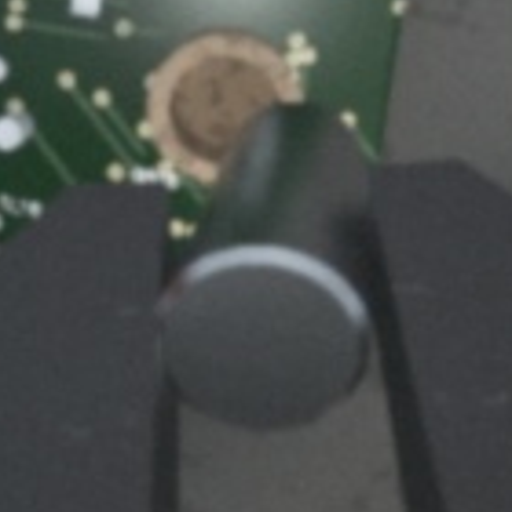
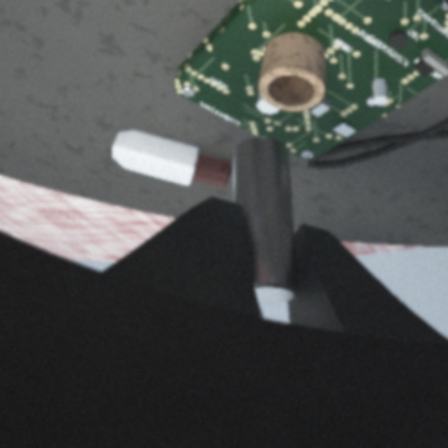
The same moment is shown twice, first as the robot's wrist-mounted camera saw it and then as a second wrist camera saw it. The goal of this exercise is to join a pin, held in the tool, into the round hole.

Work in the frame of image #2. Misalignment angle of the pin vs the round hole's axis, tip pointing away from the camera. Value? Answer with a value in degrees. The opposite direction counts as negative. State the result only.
3

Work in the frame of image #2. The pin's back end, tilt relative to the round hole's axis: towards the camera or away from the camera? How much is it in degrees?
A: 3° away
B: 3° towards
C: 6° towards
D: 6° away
B

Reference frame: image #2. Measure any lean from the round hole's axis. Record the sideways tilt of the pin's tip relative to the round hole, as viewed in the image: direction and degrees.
Left, 9°

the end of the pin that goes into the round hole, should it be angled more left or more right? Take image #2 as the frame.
right

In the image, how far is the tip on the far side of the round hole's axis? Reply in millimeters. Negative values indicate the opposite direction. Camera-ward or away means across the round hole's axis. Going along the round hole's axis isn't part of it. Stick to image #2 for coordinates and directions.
-4.3

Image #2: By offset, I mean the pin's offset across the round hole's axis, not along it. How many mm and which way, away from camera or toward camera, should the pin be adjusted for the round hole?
4.3 mm away from the camera.
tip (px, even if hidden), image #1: (295,165)
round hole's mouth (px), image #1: (225,110)
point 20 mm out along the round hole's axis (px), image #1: (222,141)
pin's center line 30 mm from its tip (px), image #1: (268,305)
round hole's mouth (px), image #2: (291,91)
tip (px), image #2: (261,151)
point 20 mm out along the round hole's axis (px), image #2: (284,151)
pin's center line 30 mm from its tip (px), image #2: (263,269)
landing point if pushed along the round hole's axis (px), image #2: (272,78)
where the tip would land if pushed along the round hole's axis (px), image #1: (283,124)
